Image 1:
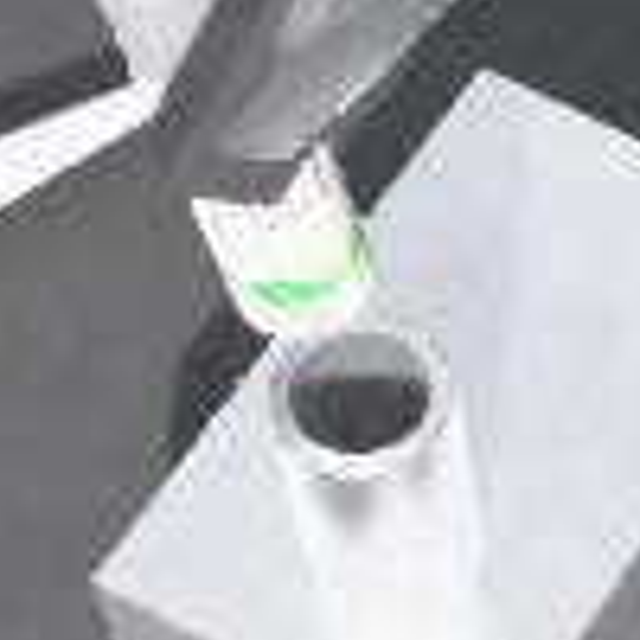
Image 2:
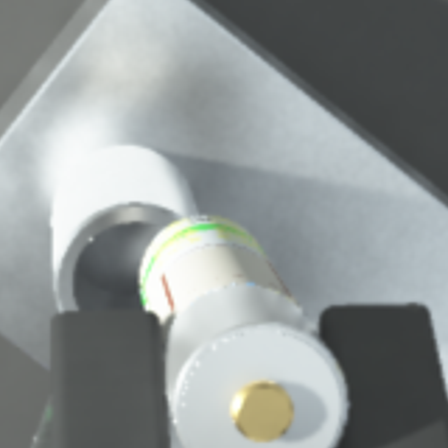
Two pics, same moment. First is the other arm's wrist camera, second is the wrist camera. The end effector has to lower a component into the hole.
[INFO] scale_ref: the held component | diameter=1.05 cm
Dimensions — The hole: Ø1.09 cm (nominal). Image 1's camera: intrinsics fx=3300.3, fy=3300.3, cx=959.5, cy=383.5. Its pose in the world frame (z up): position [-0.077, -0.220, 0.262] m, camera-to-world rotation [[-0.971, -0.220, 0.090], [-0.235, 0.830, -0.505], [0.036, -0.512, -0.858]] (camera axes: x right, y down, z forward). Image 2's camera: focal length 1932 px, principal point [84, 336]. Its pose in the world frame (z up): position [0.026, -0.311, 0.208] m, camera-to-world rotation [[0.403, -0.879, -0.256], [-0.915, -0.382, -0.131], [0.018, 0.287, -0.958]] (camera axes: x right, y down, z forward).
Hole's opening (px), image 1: [360, 392]
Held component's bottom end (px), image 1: [305, 279]
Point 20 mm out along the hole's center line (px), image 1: [326, 247]
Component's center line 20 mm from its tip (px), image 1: [242, 126]
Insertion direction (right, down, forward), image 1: [-0.04, 0.51, 0.86]
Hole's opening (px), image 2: [134, 282]
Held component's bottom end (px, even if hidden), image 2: [204, 278]
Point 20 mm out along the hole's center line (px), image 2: [146, 351]
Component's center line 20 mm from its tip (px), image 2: [225, 327]
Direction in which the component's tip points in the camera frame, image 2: [-0.02, -0.21, 0.98]
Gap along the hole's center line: 8 mm
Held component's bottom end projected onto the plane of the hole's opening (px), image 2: [196, 253]
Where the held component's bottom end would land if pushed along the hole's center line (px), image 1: [320, 337]

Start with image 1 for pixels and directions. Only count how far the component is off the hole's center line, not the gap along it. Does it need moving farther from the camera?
No.

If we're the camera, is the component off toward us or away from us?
away from us

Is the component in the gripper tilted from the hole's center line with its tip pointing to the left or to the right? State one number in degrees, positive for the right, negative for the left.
5

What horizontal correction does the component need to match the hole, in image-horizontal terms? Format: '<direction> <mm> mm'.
right 2 mm

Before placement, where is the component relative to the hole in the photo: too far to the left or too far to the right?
It's too far to the left.
